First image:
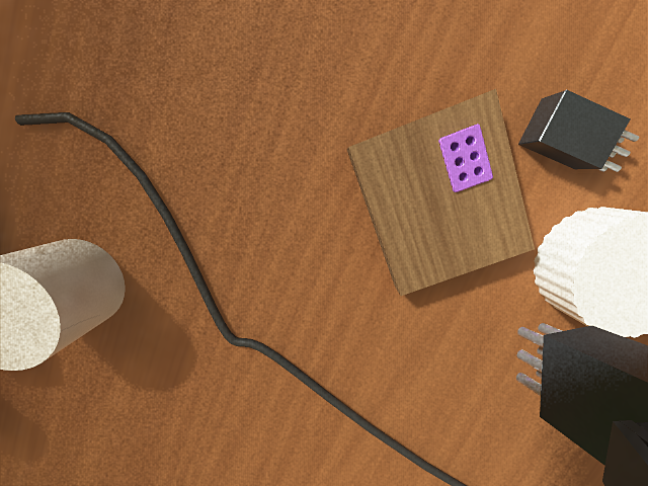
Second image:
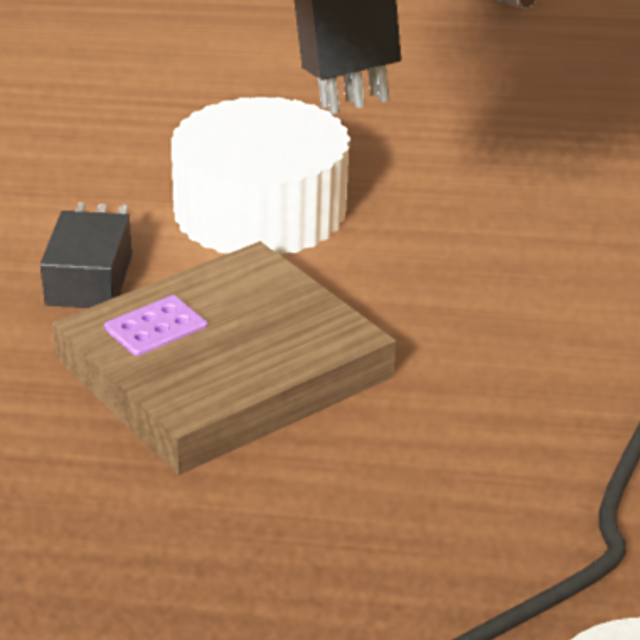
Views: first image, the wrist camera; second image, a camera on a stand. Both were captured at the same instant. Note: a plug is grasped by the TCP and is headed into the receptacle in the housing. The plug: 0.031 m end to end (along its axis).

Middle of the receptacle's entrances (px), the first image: x=467, y=159
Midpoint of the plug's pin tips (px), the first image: x=530, y=352
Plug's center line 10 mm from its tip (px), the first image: x=580, y=378
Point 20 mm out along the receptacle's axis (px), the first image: x=502, y=155
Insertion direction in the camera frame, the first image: [0.00, -0.22, 0.98]
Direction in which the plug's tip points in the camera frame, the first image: [-0.23, -0.13, 0.96]
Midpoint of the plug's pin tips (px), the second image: x=355, y=103
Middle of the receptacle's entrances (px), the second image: x=155, y=322
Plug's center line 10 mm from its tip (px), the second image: x=349, y=50
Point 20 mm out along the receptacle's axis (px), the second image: x=150, y=239
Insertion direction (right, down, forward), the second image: [0.03, 0.70, 0.71]
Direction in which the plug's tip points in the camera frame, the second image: [0.16, 0.83, 0.54]
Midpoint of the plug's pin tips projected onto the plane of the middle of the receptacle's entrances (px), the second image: x=345, y=299
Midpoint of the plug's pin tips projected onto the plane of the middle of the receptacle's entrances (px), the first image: x=447, y=280
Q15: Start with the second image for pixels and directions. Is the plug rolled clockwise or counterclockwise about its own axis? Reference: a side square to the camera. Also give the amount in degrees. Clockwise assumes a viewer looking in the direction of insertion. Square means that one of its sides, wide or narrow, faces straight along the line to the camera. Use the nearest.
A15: 18.5° counterclockwise
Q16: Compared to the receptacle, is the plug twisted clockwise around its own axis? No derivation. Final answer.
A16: Yes
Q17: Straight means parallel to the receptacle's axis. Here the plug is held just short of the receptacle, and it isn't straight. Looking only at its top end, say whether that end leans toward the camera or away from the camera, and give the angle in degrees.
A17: Away from the camera, 12.0°
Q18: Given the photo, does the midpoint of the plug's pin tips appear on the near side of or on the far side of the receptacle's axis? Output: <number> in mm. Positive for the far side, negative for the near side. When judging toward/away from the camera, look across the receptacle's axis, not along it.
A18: 8
